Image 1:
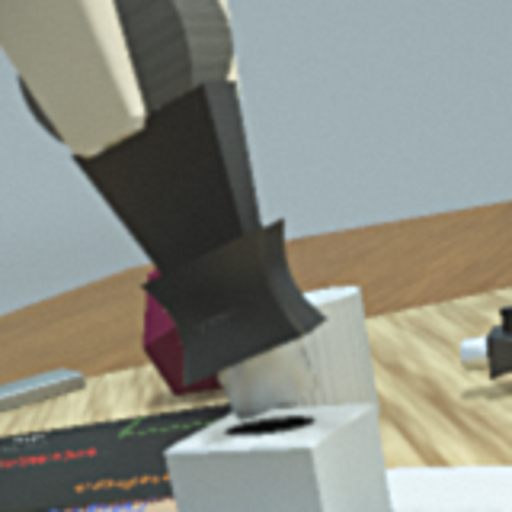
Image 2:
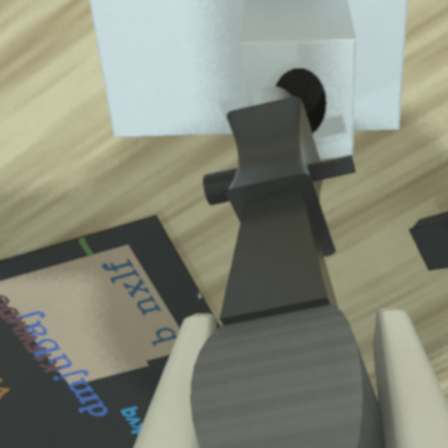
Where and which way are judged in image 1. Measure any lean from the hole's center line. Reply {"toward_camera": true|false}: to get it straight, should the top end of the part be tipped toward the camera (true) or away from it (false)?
{"toward_camera": true}
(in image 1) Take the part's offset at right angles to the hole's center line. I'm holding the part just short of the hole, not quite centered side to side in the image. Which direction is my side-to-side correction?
Leftward.
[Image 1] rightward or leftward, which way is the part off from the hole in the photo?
rightward
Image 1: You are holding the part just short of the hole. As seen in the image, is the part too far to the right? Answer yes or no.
Yes
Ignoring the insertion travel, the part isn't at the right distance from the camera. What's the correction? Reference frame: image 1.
Bring it closer to the camera.
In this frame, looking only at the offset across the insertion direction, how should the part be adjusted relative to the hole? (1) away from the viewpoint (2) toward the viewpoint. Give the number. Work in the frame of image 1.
2
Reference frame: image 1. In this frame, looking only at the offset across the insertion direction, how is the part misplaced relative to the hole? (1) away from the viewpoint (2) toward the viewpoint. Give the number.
1
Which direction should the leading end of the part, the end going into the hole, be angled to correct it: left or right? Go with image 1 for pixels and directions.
left
